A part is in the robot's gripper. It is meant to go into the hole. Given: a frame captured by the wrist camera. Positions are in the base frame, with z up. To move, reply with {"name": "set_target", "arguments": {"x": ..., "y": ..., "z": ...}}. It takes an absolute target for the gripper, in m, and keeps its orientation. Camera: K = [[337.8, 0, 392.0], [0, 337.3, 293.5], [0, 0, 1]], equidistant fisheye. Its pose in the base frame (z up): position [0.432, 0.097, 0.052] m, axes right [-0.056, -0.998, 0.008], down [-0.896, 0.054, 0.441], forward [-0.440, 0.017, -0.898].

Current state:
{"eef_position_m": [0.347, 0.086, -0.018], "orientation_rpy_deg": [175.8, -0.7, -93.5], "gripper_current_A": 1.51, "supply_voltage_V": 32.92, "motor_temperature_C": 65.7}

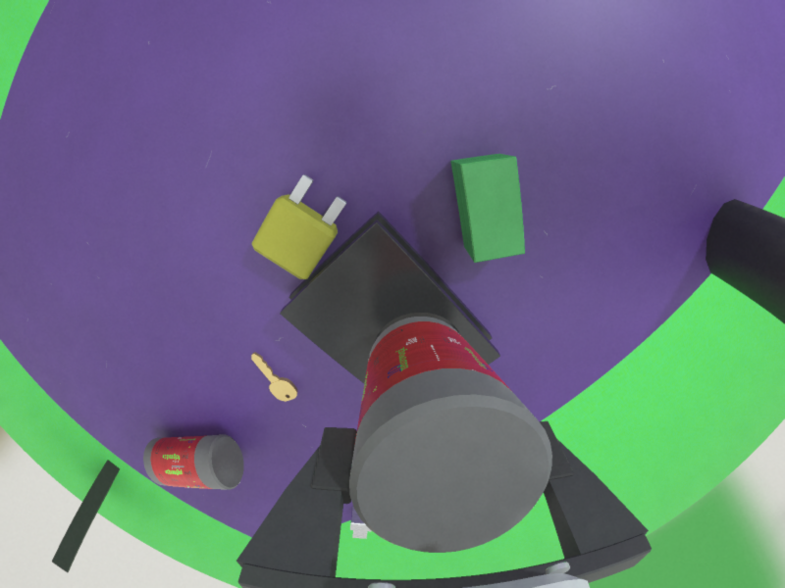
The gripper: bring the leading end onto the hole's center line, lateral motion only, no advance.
{"name": "set_target", "arguments": {"x": 0.337, "y": 0.085, "z": -0.018}}
